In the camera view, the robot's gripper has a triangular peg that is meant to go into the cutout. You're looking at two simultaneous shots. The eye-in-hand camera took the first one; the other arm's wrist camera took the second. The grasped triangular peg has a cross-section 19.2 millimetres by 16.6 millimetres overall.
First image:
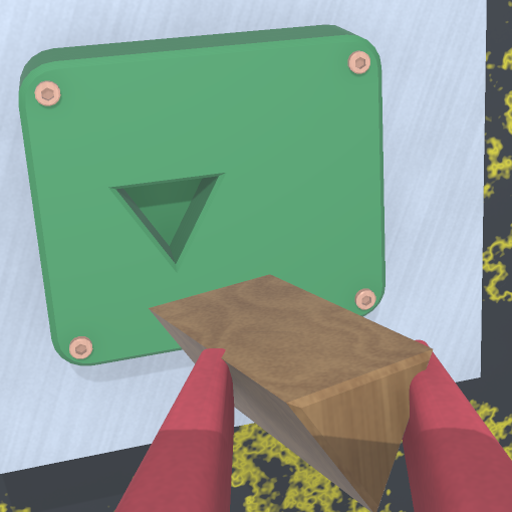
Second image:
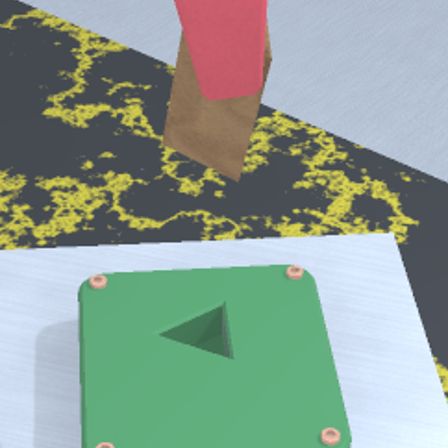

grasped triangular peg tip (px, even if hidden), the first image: (213, 325)
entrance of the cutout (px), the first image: (171, 211)
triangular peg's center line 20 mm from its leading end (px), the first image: (282, 369)
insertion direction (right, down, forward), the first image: [-0.28, -0.27, 0.92]
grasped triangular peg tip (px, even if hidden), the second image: (210, 149)
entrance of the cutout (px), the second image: (203, 330)
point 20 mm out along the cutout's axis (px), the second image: (203, 269)
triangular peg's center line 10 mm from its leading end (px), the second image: (217, 118)
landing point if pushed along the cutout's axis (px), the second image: (209, 327)
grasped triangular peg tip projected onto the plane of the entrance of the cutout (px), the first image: (165, 204)
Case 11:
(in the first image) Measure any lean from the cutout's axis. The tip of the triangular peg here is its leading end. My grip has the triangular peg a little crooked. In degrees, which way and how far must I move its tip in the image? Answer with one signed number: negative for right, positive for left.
-17°
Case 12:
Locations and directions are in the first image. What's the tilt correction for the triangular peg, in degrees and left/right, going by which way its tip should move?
17° right
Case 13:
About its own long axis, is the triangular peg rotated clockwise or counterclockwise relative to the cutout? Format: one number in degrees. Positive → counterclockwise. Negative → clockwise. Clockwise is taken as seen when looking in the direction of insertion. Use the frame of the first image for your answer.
0
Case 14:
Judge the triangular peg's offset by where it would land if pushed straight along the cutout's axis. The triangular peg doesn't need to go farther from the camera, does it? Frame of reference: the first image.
Yes, it does.
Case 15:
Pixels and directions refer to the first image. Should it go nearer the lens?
No
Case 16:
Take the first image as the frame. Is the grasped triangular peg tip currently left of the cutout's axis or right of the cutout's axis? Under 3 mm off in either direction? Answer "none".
none
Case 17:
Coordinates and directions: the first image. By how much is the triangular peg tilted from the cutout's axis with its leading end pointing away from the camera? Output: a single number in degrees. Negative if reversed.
+3
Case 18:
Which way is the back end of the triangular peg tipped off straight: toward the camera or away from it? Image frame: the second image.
The back end is tipped toward the camera.
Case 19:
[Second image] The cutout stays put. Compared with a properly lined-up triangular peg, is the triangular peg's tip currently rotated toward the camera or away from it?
The tip is rotated 16° away from the camera.
